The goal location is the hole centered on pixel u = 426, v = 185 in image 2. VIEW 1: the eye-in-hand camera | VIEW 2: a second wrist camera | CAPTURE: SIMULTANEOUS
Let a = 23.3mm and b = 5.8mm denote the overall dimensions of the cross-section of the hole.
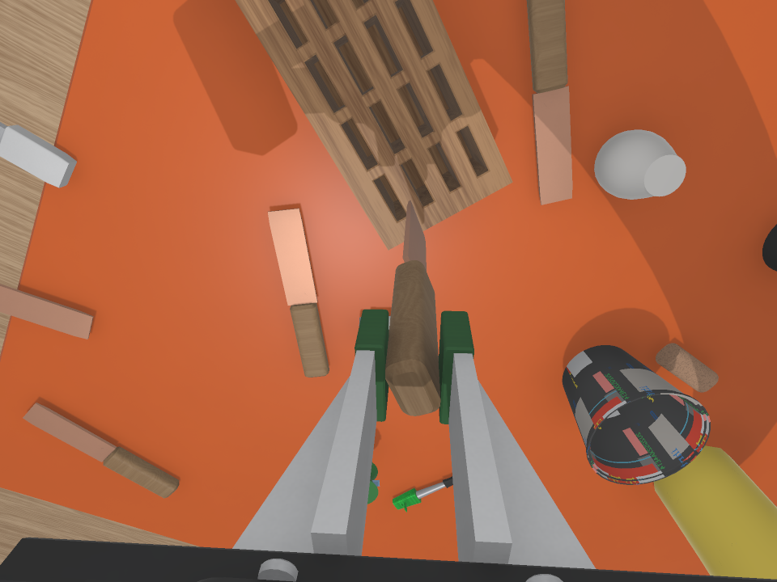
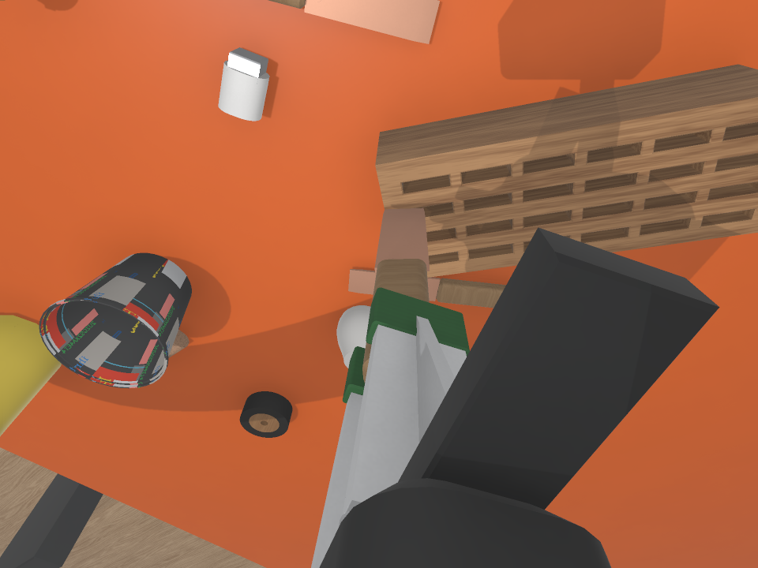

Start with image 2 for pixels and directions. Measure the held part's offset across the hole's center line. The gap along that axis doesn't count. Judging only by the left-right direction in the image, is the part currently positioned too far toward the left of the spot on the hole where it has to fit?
Yes
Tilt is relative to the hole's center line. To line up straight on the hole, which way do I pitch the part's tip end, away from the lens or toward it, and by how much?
Toward the lens, 7°
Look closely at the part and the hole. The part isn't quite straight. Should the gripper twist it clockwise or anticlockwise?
anticlockwise
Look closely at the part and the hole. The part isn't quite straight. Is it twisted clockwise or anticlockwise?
clockwise
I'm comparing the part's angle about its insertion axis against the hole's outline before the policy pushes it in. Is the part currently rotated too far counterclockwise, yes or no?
No.
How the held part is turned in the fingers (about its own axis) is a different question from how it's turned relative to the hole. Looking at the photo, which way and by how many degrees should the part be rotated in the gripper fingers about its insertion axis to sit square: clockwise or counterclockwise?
clockwise, 21°
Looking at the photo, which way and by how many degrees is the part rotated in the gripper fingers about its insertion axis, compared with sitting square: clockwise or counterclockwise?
counterclockwise, 21°
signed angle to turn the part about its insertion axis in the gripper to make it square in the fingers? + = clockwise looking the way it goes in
+21°
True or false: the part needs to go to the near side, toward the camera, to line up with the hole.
True
